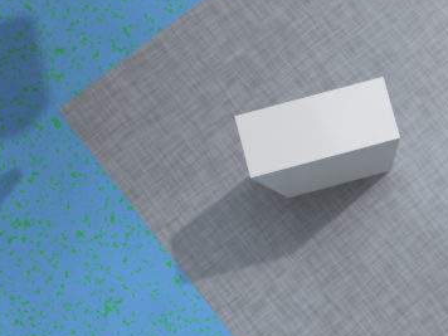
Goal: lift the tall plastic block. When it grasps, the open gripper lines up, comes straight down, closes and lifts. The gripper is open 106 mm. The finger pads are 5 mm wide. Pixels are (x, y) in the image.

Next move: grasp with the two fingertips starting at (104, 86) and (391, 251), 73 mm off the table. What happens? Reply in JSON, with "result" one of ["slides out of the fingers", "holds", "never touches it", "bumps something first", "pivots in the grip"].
{"result": "never touches it"}
